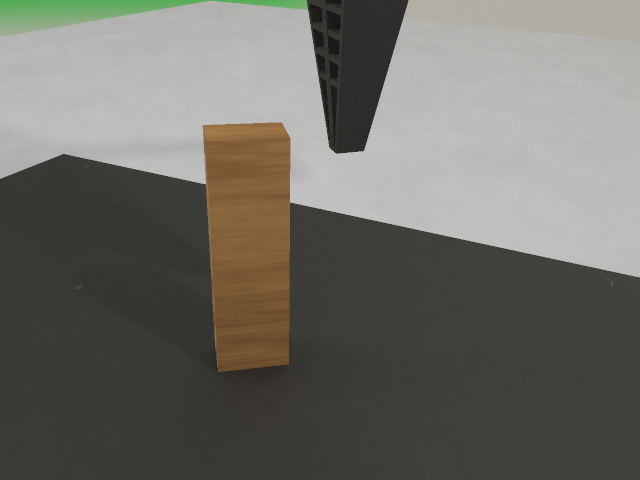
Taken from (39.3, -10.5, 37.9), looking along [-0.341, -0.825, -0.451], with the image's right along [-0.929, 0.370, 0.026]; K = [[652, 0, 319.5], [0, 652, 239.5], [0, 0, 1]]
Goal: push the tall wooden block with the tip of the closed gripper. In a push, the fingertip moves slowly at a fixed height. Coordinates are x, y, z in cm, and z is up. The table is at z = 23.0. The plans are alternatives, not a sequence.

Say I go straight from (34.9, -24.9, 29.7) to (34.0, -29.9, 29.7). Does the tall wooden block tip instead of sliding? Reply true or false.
true

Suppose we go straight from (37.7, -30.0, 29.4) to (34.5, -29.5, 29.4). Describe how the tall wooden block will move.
It starts to tip over.
